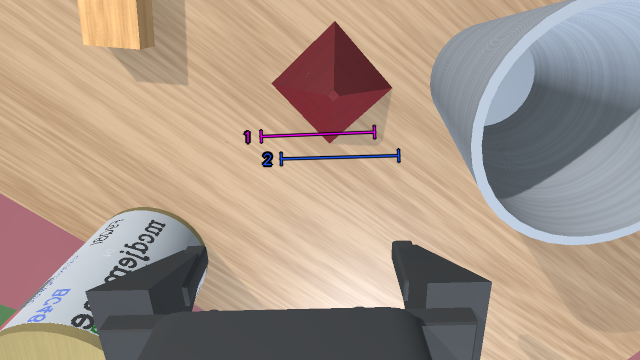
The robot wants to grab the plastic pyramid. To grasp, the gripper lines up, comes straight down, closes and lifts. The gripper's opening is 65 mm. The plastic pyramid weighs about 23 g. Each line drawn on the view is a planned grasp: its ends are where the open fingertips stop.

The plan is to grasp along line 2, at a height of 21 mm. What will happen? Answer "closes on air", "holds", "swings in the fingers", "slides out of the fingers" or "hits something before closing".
hits something before closing
